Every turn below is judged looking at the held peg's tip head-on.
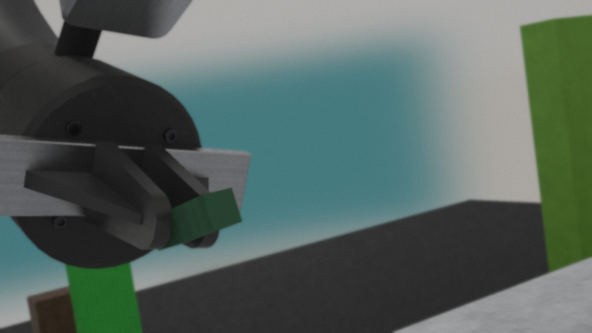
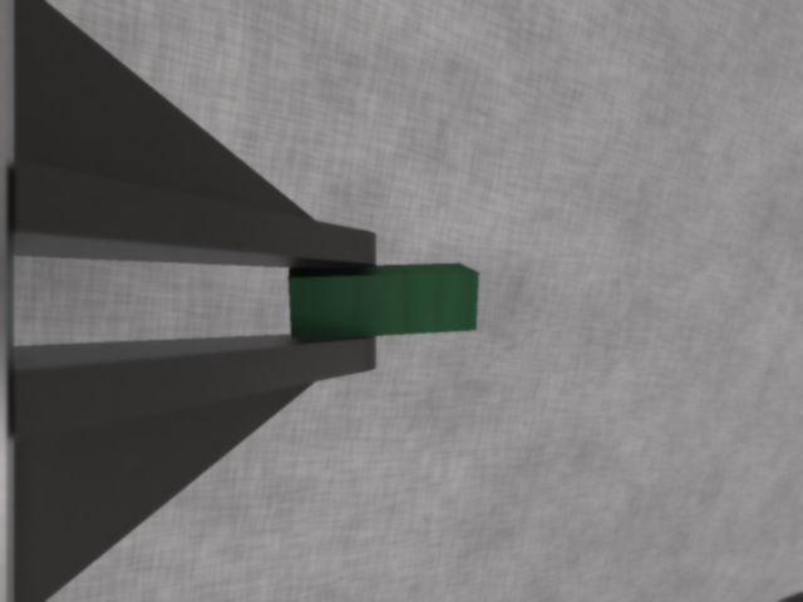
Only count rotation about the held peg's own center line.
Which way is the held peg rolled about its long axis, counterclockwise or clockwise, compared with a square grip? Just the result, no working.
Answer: counterclockwise
